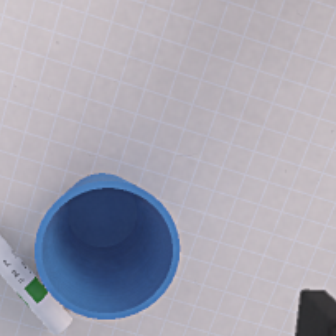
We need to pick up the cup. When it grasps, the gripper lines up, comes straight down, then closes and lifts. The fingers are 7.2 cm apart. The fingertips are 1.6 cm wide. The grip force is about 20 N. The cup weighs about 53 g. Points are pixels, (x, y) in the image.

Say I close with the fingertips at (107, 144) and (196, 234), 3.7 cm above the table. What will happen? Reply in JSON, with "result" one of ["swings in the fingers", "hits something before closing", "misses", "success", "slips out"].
{"result": "slips out"}
